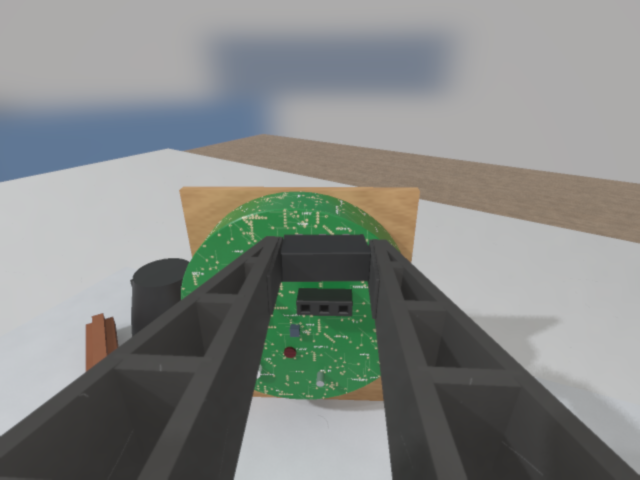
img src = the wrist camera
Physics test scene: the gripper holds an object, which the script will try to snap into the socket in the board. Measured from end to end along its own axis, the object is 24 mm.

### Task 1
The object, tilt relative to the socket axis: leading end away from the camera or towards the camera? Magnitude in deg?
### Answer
Away, 5°
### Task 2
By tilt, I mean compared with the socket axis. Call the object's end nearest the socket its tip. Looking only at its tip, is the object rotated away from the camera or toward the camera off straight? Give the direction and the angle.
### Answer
Away from the camera, 5°
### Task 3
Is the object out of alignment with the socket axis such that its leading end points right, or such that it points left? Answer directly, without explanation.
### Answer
Left
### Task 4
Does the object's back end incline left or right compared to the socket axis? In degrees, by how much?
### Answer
Right, 4°
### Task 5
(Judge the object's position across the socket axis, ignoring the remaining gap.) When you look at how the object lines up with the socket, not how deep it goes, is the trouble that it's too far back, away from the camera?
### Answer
No
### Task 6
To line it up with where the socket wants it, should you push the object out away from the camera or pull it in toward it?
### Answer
Push out
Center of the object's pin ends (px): [322, 237]
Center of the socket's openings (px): [324, 309]
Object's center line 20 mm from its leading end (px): [325, 261]
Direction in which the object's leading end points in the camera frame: [-0.03, -0.36, 0.93]
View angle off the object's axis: 21°
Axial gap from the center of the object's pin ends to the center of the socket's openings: 11.8 mm
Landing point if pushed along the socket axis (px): [323, 223]
